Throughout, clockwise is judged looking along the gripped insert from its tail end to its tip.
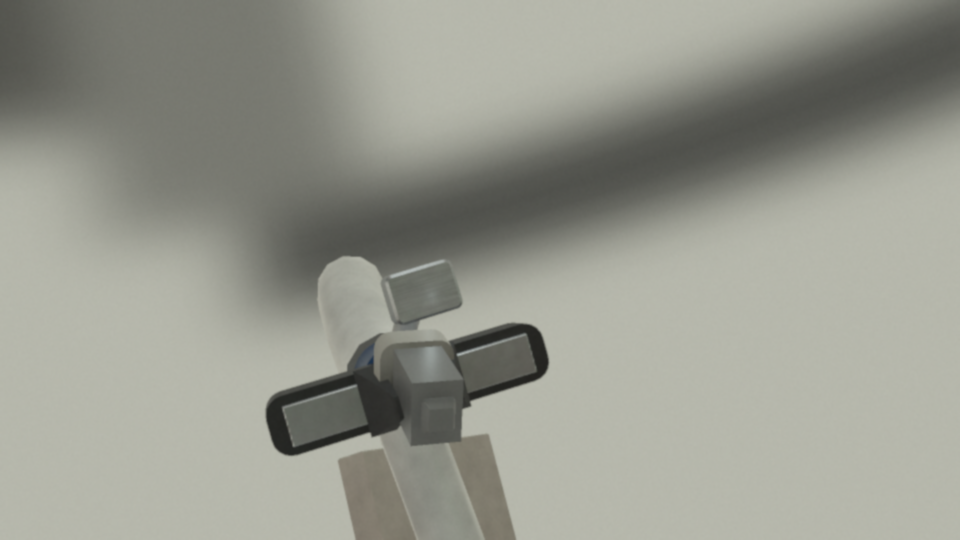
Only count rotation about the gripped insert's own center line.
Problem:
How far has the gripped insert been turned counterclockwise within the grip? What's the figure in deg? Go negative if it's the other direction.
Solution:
14
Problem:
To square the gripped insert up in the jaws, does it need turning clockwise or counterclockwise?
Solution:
clockwise
